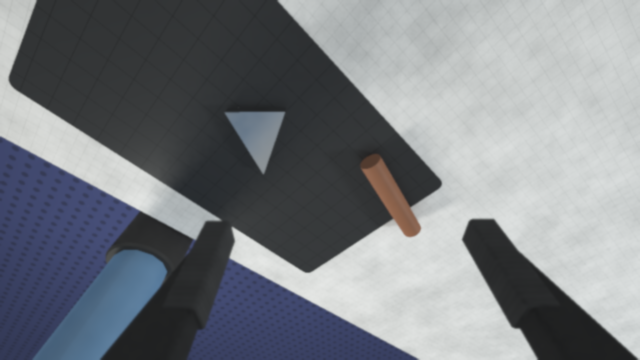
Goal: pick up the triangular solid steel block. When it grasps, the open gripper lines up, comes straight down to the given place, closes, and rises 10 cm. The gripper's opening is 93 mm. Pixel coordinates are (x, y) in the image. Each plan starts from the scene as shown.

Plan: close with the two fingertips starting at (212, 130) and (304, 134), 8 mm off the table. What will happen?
It's held firmly, and lifts cleanly.

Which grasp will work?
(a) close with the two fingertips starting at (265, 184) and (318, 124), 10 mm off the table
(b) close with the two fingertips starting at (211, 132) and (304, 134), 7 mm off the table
(b)

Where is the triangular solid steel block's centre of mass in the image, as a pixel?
(259, 132)

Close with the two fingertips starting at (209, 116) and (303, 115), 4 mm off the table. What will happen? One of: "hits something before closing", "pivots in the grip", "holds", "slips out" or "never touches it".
holds

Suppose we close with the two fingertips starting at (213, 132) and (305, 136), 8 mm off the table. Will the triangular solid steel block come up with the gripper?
Yes.

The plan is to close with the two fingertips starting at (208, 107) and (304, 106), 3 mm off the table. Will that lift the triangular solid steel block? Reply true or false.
true

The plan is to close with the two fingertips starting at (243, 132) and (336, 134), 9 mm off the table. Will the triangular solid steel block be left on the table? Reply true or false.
true

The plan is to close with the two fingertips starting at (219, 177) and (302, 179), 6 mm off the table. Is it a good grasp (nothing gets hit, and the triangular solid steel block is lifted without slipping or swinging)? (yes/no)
no
